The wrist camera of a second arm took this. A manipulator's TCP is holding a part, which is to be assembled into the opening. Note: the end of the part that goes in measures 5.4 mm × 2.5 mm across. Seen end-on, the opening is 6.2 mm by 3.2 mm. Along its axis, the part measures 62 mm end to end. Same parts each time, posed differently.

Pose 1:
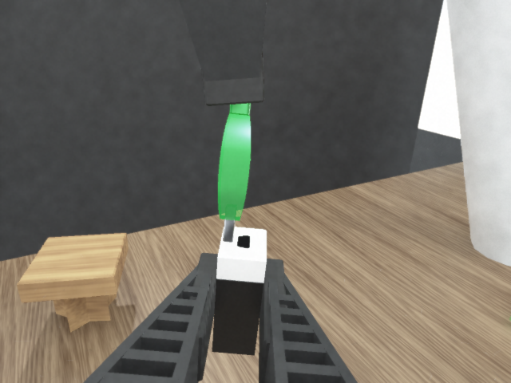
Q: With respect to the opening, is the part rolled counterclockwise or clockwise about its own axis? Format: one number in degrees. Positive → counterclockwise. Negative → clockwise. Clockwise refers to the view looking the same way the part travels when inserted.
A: 0
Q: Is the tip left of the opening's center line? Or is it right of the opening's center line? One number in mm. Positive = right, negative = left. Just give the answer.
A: -4
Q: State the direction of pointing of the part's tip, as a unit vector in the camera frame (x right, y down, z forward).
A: [-0.10, 0.99, 0.08]

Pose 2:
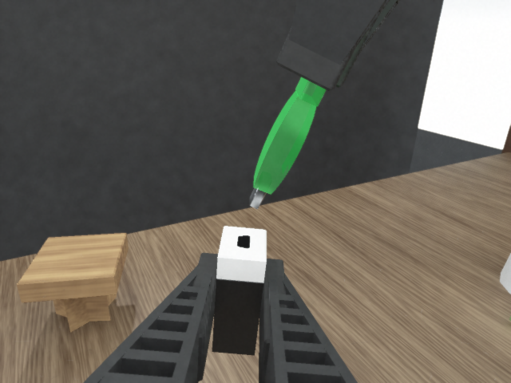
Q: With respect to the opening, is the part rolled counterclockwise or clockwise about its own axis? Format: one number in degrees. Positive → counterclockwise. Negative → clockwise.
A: 2
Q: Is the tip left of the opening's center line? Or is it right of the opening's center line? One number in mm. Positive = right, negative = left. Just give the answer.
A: 2
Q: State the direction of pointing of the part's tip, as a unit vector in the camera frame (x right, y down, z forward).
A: [-0.40, 0.82, 0.40]

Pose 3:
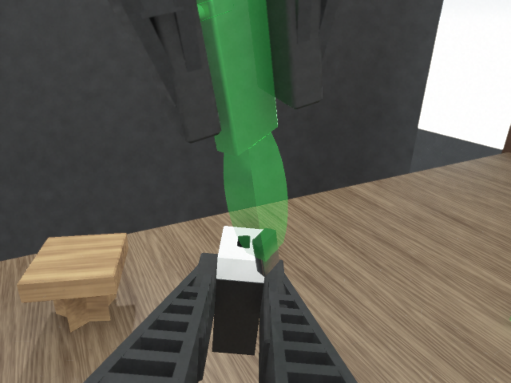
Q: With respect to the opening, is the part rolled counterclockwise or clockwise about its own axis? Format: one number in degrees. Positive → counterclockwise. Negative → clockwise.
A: -36
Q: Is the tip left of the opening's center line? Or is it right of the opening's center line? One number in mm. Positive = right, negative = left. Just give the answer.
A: 6
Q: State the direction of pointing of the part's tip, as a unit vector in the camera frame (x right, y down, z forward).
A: [0.12, 0.81, 0.58]

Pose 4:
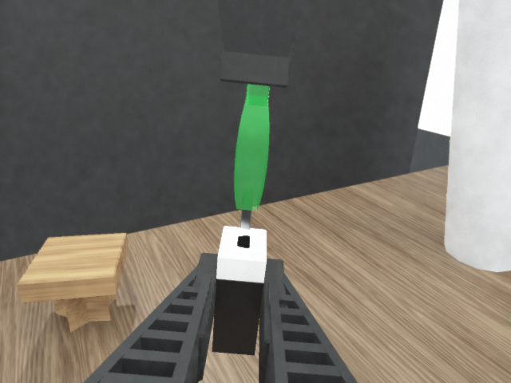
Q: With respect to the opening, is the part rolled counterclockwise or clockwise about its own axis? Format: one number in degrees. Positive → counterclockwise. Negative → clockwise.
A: 0
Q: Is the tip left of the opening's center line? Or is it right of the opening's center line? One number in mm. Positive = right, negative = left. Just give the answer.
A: 0
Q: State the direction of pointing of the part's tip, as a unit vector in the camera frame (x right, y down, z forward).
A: [-0.09, 0.91, 0.40]

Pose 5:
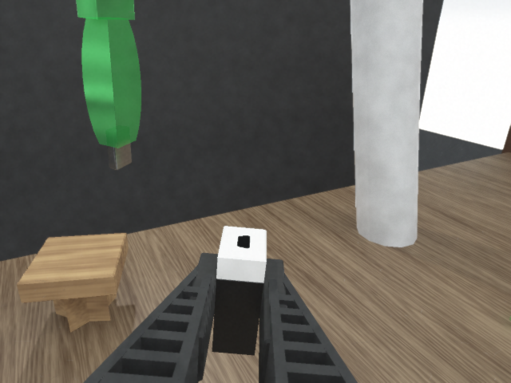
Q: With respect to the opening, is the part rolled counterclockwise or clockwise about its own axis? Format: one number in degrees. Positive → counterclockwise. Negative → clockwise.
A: -18
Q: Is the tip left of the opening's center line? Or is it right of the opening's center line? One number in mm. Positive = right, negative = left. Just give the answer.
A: -29
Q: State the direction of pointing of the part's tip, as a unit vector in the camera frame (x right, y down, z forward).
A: [-0.09, 0.89, 0.44]

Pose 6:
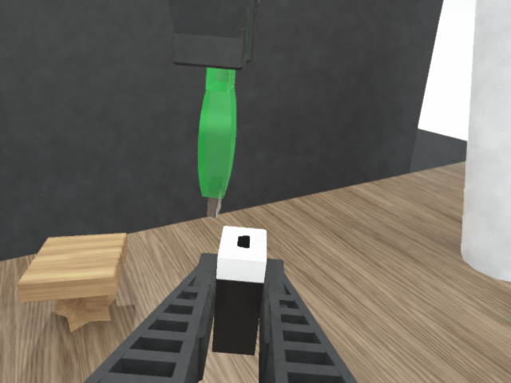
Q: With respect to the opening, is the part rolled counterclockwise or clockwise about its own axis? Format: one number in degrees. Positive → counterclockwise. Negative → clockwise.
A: -3
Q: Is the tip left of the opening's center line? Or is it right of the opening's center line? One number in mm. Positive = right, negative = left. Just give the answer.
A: -8
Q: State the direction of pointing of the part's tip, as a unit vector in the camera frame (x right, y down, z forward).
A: [-0.10, 0.90, 0.42]

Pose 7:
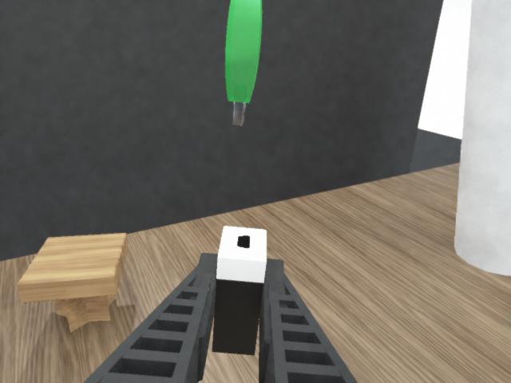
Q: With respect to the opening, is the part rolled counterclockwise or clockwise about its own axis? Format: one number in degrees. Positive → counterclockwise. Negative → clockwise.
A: -2
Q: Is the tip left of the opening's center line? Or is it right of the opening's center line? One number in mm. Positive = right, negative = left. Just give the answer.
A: -4
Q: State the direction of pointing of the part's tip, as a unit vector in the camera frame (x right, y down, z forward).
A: [-0.09, 0.91, 0.40]

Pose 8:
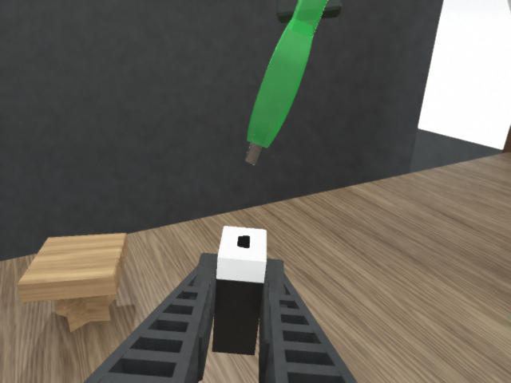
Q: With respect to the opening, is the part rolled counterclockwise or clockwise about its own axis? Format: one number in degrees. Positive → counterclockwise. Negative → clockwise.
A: -4
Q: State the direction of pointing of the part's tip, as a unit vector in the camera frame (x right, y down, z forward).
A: [-0.32, 0.76, 0.57]
